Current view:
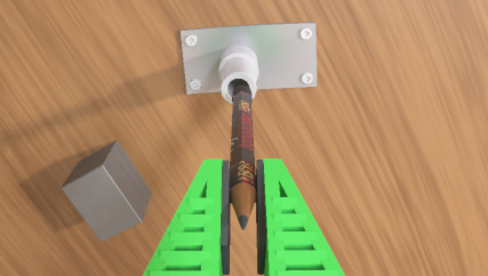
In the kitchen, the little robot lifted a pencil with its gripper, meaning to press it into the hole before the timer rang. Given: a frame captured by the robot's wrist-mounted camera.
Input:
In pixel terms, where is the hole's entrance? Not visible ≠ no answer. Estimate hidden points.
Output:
(238, 89)
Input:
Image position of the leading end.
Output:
(242, 93)
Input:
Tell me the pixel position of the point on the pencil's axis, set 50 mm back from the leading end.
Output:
(242, 137)
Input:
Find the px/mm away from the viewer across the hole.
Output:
2.2
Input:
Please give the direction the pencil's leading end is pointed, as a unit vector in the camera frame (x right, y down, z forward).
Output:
[0.02, -0.49, 0.87]
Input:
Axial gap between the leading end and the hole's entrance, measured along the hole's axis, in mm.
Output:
10.0 mm
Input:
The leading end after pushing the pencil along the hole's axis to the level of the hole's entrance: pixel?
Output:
(242, 86)
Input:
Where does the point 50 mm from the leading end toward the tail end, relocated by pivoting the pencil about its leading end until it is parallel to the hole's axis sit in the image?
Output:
(242, 137)
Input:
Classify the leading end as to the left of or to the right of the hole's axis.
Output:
right
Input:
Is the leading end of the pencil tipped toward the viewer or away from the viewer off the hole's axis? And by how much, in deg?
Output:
0°
